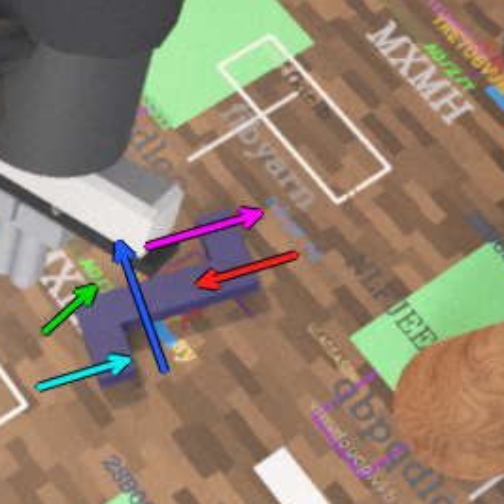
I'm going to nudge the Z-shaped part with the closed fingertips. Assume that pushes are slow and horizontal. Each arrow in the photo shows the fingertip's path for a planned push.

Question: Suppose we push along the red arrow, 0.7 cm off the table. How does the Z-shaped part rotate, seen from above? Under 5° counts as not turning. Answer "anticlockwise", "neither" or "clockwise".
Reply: neither
